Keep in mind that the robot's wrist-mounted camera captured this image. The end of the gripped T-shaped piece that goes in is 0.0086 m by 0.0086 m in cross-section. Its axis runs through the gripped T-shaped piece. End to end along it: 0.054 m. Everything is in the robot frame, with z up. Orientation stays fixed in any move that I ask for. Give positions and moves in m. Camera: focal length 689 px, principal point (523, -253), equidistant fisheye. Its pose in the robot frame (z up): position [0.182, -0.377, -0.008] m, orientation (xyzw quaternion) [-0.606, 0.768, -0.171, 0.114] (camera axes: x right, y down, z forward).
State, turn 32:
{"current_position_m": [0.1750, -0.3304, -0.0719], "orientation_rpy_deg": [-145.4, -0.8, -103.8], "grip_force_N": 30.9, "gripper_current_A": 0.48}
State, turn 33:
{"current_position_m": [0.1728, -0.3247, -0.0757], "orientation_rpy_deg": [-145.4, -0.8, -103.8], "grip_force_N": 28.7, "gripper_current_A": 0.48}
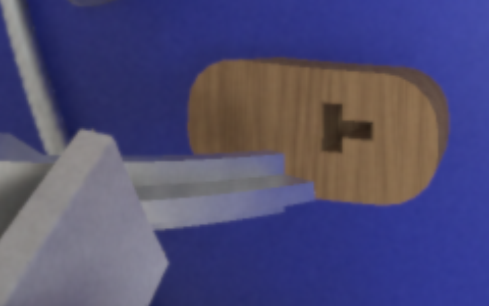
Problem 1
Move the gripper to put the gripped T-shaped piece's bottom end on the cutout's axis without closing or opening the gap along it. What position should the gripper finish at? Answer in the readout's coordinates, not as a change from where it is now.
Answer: [0.1761, -0.3256, -0.0757]
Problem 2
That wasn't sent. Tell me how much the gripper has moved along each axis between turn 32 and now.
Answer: [-0.0022, 0.0057, -0.0038]
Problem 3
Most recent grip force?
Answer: 28.7 N
